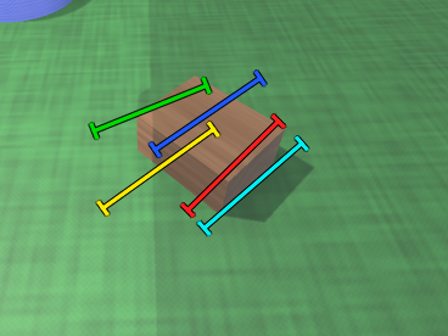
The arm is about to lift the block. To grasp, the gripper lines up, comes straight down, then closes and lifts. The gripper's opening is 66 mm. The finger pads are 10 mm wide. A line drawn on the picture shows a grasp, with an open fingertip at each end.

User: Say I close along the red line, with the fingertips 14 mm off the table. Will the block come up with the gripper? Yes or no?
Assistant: Yes
